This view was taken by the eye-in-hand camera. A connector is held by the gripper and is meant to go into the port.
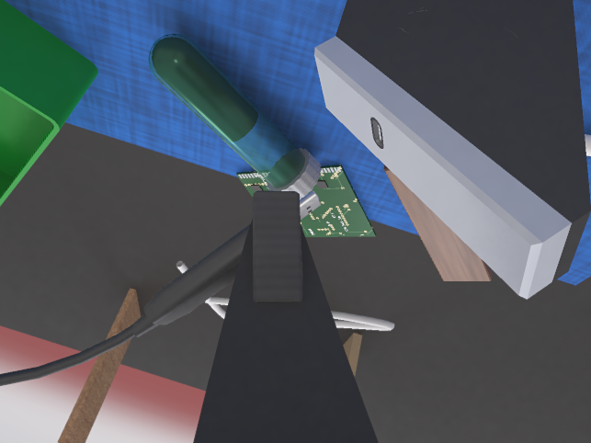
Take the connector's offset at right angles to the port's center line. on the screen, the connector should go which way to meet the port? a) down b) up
b
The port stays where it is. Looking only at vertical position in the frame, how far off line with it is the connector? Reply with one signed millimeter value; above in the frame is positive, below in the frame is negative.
-6 mm
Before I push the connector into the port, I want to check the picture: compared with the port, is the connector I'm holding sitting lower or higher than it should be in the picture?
lower
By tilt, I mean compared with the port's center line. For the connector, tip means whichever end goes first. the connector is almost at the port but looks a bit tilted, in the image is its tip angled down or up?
its tip is angled up.
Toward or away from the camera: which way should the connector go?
Away from the camera
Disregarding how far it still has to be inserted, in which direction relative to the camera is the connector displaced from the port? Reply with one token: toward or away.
toward
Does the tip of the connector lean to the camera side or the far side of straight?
It leans to the camera side, by 7°.
